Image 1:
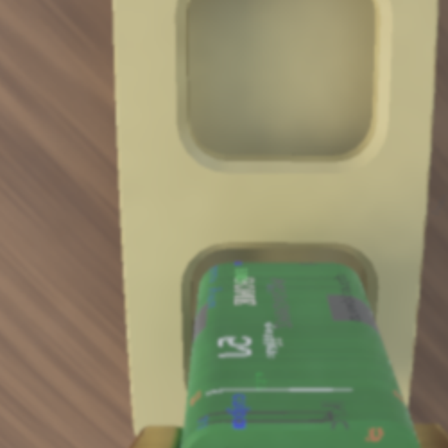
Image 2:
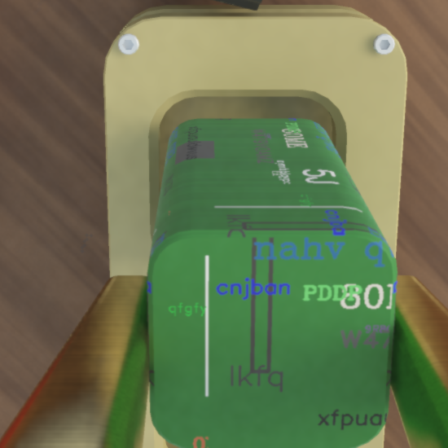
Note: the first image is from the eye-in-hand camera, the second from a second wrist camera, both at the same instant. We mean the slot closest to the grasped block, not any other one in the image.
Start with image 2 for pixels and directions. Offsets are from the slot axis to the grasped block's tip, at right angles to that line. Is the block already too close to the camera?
No
